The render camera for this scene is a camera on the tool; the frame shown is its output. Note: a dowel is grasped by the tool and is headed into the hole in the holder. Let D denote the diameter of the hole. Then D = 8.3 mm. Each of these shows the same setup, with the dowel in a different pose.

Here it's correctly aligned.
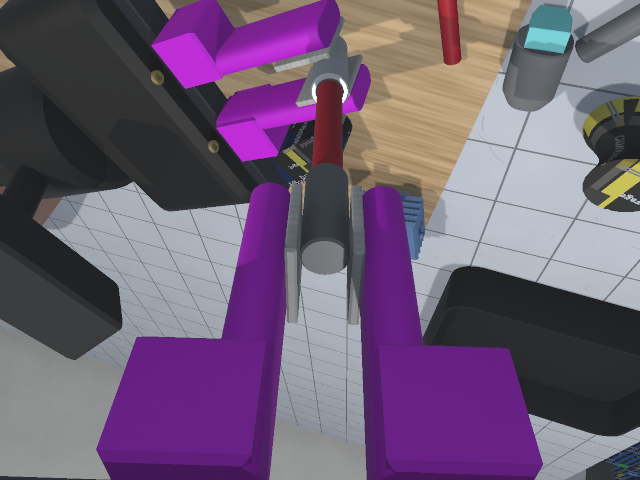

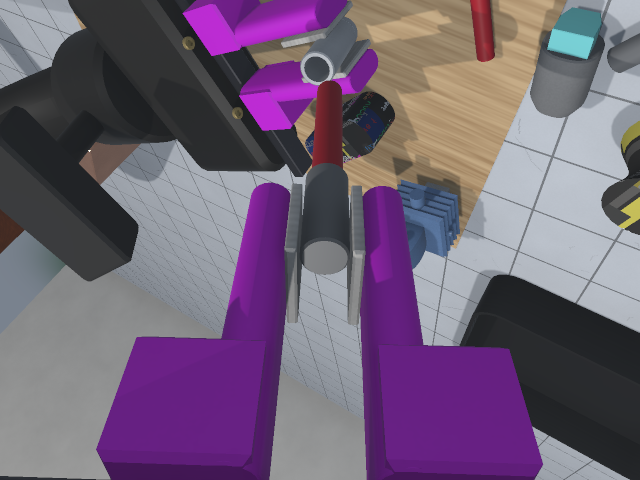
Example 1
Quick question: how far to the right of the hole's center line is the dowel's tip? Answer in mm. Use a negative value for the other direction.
7.7
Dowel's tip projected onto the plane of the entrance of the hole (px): (340, 73)

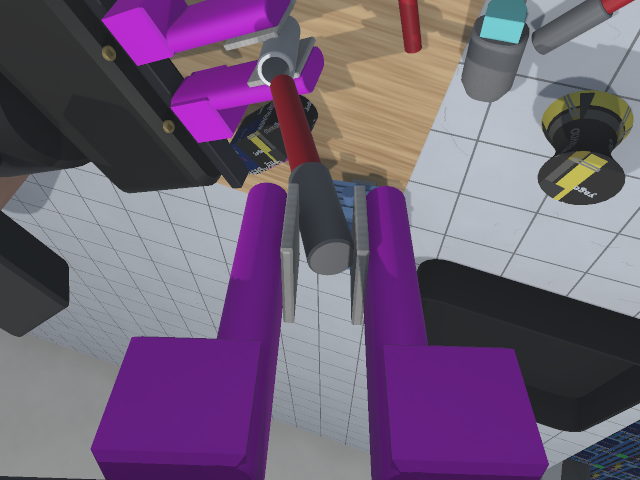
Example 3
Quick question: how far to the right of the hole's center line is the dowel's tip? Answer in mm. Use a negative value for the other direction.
2.9
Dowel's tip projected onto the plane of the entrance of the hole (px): (283, 79)

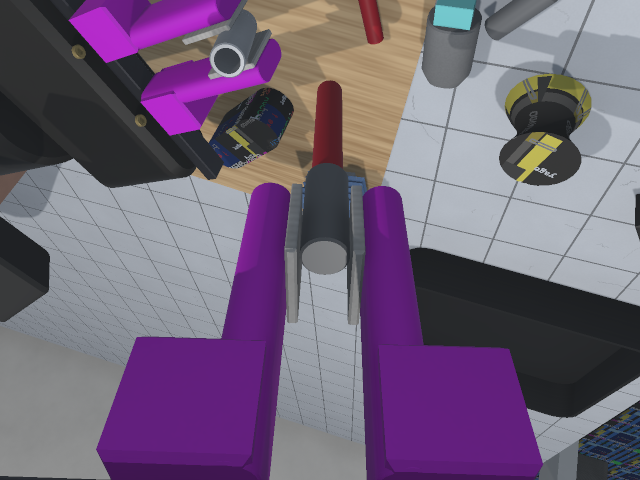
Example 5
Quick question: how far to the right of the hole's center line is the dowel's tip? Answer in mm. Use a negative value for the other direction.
31.8
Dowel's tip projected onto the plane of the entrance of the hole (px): (330, 71)

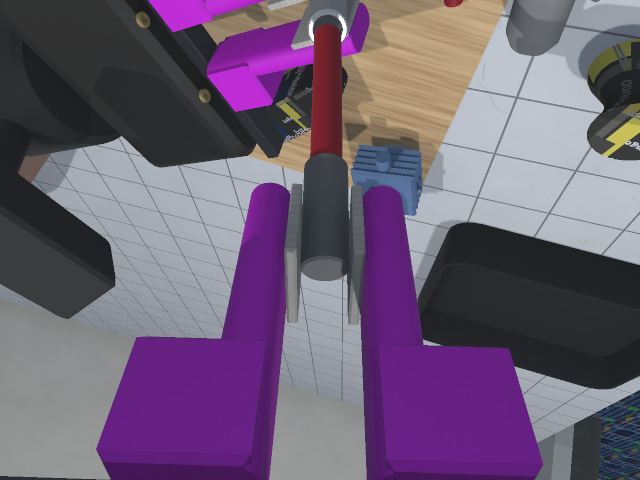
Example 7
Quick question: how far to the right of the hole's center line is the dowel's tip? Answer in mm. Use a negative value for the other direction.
0.0
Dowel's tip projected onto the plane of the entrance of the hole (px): (327, 28)

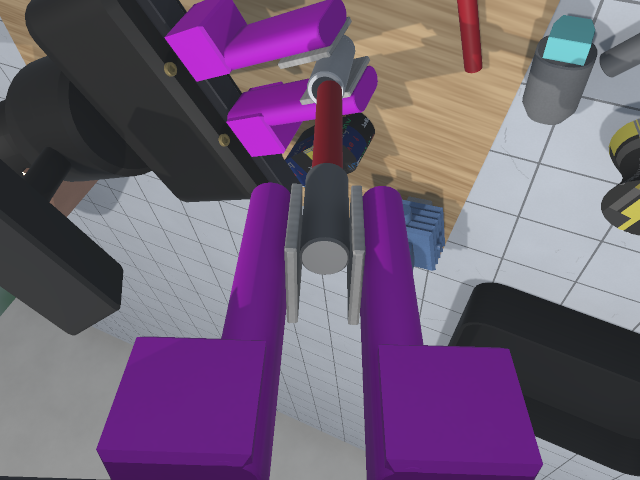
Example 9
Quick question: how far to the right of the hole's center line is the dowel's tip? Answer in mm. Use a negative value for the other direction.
1.3
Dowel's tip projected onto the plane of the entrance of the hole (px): (329, 91)

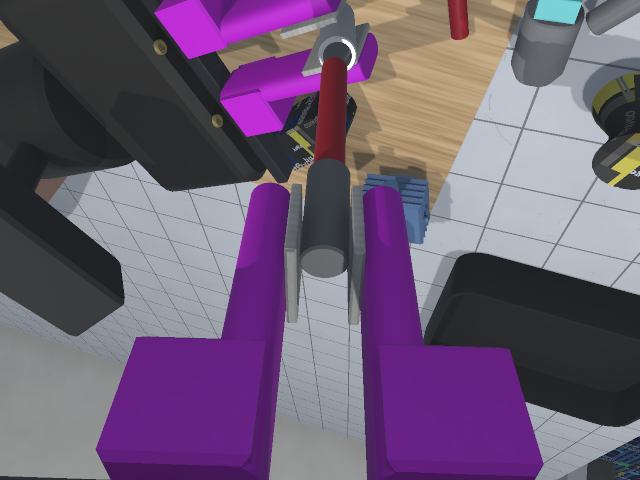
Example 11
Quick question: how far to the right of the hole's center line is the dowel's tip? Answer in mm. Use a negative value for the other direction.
-0.8
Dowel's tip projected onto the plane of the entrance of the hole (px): (334, 63)
